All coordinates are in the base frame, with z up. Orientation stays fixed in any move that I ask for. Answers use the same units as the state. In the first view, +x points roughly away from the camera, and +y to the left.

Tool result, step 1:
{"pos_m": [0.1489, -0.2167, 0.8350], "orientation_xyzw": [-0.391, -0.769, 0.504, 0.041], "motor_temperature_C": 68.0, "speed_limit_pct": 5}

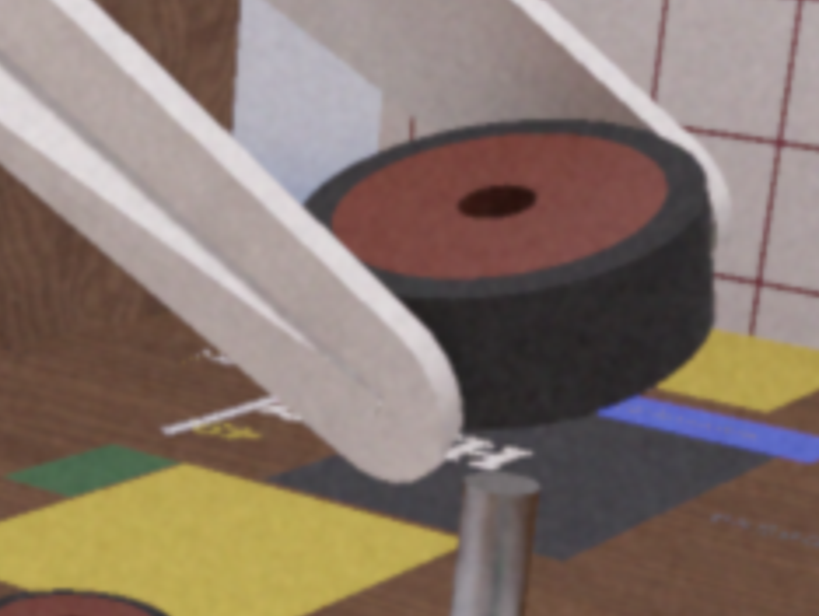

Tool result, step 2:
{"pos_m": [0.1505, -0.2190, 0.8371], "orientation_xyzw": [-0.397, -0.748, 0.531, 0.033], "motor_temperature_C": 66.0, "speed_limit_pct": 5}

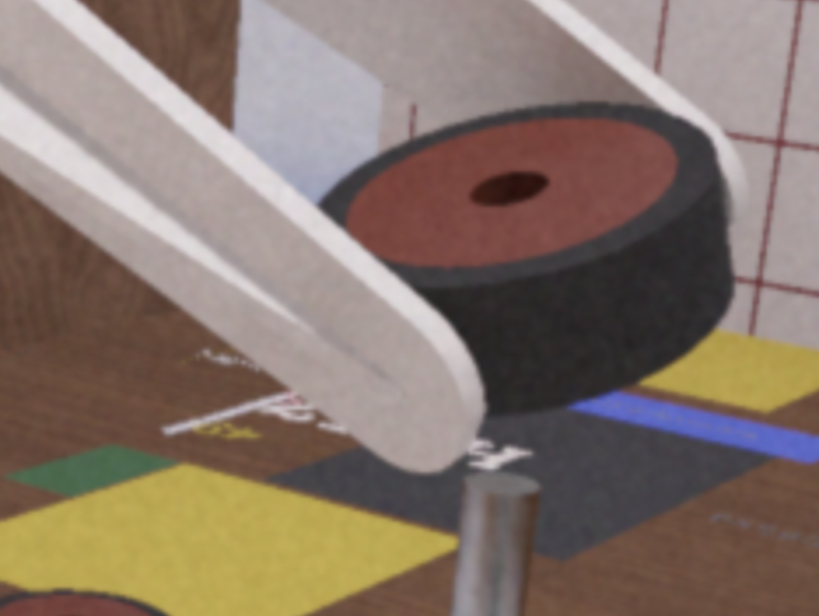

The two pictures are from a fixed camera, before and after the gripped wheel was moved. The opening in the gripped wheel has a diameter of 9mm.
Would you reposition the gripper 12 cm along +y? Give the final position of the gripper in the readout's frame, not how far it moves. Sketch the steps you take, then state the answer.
Now at [0.1505, -0.2190, 0.8371]
Move by [0.0000, 0.1200, 0.0000]
x: 0.1505 + 0.0000 = 0.1505
y: -0.2190 + 0.1200 = -0.0990
z: 0.8371 + 0.0000 = 0.8371
Final answer: [0.1505, -0.0990, 0.8371]
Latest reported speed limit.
5%
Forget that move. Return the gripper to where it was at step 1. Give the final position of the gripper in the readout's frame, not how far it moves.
[0.1489, -0.2167, 0.8350]
